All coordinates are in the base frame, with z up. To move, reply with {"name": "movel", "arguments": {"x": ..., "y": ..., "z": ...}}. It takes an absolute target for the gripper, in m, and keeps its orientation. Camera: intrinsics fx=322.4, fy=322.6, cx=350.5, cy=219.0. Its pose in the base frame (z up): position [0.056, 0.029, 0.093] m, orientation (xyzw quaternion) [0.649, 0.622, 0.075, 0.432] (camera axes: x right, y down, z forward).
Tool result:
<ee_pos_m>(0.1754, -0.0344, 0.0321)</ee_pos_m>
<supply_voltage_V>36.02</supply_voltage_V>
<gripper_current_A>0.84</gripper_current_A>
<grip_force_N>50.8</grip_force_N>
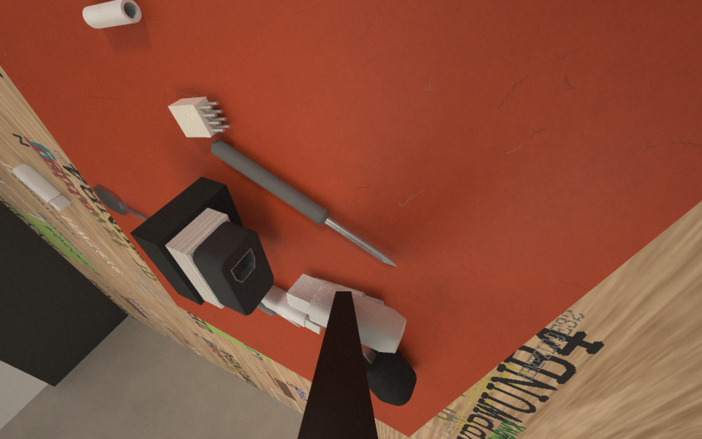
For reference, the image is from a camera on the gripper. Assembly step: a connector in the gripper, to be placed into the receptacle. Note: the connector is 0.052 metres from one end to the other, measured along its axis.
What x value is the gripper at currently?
0.1754
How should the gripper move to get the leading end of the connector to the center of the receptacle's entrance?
{"name": "movel", "arguments": {"x": 0.1691, "y": -0.0645, "z": 0.0310}}
